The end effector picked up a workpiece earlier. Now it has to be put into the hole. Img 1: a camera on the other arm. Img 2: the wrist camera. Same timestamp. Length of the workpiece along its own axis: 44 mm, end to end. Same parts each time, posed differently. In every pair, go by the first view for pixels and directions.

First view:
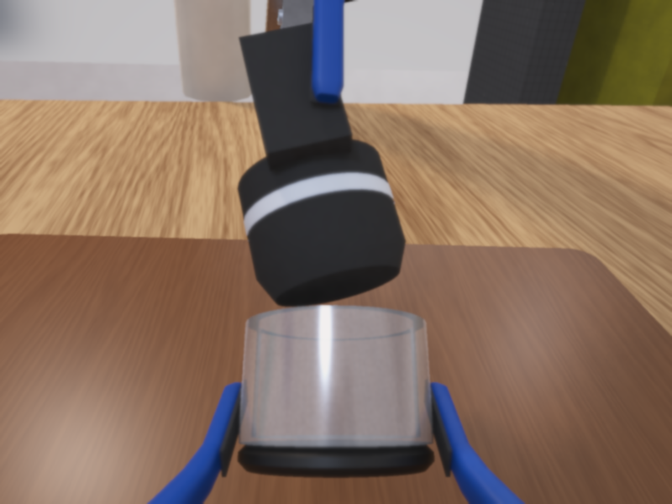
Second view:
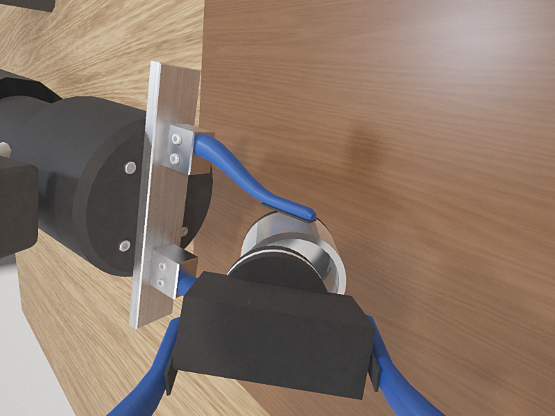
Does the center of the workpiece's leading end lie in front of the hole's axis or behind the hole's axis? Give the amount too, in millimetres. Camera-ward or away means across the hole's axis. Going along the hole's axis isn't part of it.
In front, 6 mm
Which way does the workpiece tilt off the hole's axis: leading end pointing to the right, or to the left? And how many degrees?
Right, 14°
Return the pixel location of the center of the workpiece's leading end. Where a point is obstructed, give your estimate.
[338, 287]
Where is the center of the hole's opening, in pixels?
[336, 326]
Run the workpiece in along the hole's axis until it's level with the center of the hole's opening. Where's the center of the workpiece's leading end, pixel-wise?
[338, 319]

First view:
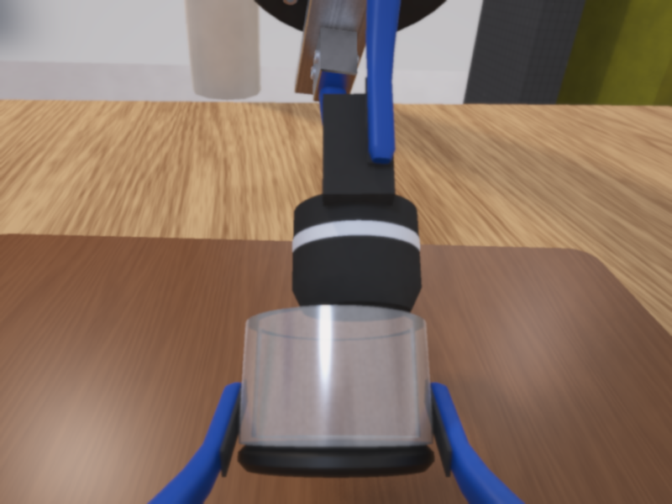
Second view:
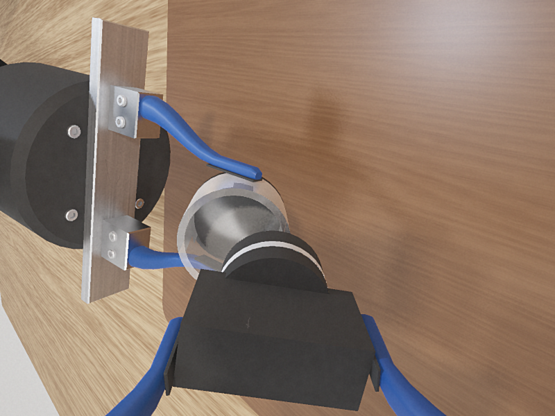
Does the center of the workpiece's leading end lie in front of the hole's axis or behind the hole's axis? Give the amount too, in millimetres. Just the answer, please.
Behind, 12 mm
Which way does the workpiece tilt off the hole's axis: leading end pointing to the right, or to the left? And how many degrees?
0°
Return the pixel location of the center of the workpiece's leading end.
[356, 312]
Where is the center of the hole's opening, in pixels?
[336, 326]
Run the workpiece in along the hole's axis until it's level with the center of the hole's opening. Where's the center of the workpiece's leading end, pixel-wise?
[357, 336]
